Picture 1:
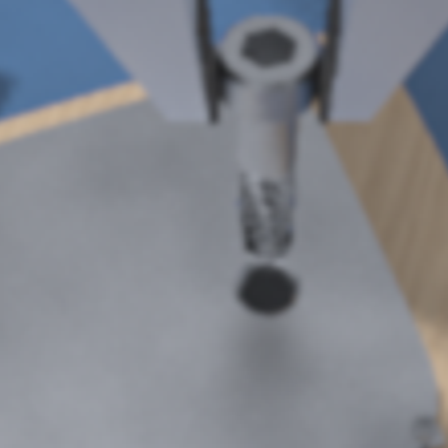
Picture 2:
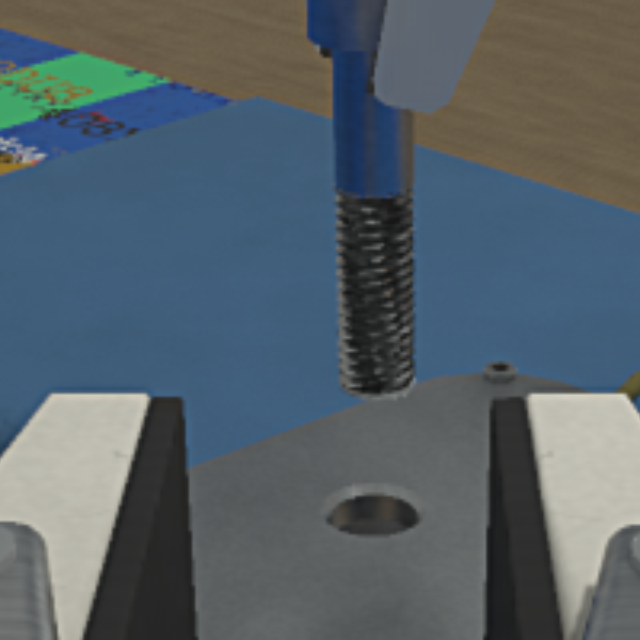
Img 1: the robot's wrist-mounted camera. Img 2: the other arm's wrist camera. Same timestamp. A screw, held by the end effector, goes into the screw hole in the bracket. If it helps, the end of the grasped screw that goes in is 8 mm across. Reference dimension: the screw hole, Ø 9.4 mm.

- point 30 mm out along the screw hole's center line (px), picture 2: [370, 247]
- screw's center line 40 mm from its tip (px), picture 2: [371, 2]

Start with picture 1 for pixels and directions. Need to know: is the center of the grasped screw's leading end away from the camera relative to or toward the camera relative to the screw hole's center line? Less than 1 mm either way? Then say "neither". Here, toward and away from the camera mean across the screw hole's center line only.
neither
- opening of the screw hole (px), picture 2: [373, 509]
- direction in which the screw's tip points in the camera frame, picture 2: [0.01, 0.92, 0.38]
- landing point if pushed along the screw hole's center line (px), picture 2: [378, 509]
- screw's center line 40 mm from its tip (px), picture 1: [268, 68]
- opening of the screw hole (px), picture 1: [267, 286]
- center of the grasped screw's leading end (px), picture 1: [266, 240]
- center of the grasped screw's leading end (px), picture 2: [377, 384]
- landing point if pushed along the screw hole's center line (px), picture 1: [266, 288]
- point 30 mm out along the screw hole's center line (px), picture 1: [267, 181]

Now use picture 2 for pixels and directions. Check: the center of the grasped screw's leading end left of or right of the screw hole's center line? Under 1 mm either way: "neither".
neither
